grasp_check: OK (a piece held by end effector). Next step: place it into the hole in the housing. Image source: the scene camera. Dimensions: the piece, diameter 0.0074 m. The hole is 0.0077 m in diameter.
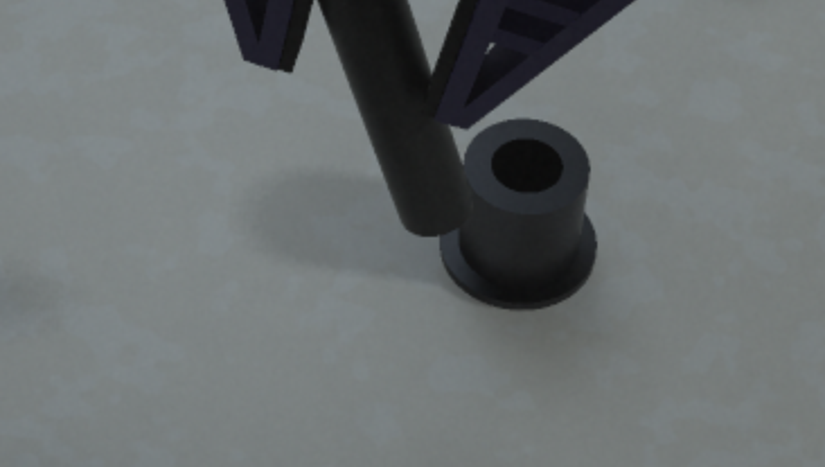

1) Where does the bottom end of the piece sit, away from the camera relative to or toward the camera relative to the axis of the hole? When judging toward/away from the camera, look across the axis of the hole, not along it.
Toward
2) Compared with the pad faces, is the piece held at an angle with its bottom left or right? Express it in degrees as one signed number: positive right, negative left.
27
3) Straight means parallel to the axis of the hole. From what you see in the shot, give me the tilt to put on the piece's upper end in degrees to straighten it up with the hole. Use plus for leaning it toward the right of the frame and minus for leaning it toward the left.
16°
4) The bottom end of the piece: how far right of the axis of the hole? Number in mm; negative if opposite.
-9
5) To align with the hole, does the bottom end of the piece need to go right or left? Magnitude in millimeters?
Right, 9 mm
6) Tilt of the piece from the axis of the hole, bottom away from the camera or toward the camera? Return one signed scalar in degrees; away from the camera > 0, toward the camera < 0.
-1
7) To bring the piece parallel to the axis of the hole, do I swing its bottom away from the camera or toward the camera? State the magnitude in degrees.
Away, 1°
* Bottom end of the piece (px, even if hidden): (438, 212)
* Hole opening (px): (527, 165)
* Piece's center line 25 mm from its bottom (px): (371, 25)
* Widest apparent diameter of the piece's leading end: 63 px
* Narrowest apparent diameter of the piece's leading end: 45 px
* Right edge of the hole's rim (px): (563, 168)
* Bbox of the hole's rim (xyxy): [491, 138, 562, 193]
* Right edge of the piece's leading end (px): (468, 209)
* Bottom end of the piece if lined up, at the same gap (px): (534, 101)
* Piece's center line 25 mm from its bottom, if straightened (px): (448, 28)
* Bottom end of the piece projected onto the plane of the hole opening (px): (434, 275)
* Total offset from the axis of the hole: 18 mm
